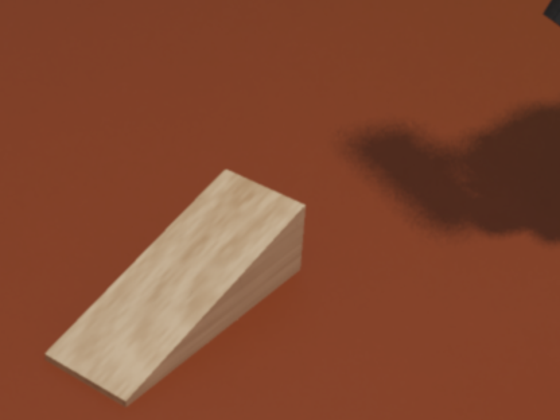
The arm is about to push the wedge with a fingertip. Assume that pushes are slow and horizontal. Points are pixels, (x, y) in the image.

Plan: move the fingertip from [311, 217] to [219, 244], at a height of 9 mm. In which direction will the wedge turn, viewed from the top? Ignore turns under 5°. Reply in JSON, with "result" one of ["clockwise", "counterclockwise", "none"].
{"result": "counterclockwise"}

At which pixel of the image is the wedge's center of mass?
[203, 272]
